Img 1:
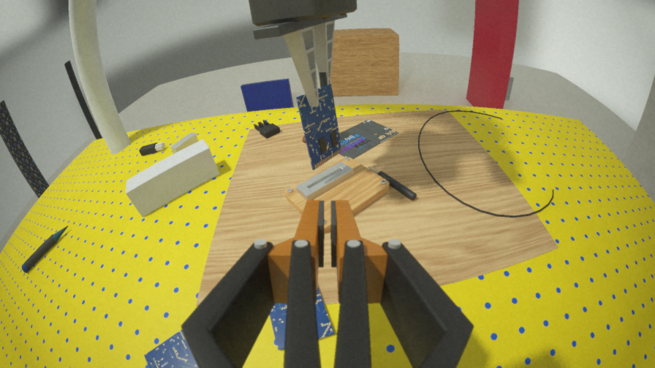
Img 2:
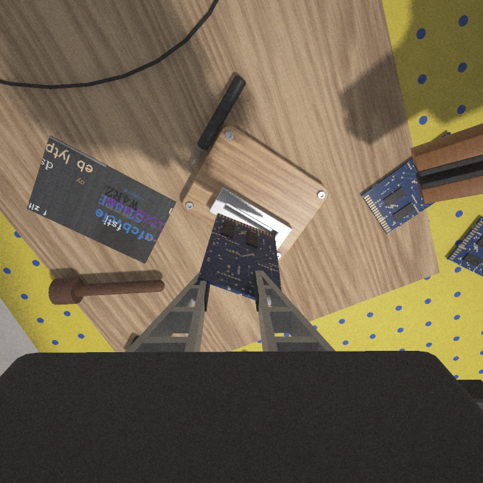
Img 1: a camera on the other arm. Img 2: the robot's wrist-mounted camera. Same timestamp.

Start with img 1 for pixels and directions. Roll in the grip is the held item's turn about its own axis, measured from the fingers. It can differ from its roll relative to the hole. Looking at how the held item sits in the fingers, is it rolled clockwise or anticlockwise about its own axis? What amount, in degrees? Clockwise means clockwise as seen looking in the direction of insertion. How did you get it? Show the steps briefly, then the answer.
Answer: Across its tip, its midline runs from (313, 170) to (341, 151)
Square in the fingers, that would run from (319, 171) to (335, 150)
So it's rolled about 21° clockwise
=> Clockwise, 21°
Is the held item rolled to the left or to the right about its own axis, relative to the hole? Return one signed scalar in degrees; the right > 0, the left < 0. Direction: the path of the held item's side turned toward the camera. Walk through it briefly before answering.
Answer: Across its tip, its midline runs from (313, 170) to (341, 151)
Matched to the hole, that would run from (310, 169) to (343, 152)
So it's rolled about 9° to the right
=> 9
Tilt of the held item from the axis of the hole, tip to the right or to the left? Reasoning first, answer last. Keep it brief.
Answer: Tip at (327, 160)
30 mm back along its center line: (322, 129)
If it were straight, that would be at (324, 130)
The difference has a component of 2.2 px to the left
At about 1.21 px/mm, that's 2.2 / 1.21 = 1.8 mm
Its back end leans asin(1.8 / 30) = 3° that way, so its tip points to the right
=> Right
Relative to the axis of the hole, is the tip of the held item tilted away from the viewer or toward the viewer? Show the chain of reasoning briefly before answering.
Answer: If it were straight, the held item would be seen about 55° from end-on
It's seen about 61° from end-on
Its back end leans 61 - 55 = 6° away from the viewer, so its tip points toward the viewer
=> Toward
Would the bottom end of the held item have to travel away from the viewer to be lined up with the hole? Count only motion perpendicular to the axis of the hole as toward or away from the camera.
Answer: No
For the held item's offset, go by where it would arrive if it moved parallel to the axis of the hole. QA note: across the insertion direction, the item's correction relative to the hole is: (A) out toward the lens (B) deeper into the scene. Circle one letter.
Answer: A
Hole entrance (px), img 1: (325, 177)
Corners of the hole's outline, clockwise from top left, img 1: (306, 186), (340, 167), (342, 169), (309, 187)
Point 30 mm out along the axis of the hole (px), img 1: (321, 150)
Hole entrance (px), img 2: (251, 220)
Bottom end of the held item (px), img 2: (246, 225)
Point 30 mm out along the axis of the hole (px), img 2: (254, 237)
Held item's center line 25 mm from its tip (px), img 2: (244, 245)
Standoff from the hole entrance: 16.6 mm
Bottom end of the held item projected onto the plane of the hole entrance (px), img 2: (245, 216)
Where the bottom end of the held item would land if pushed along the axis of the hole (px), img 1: (329, 174)
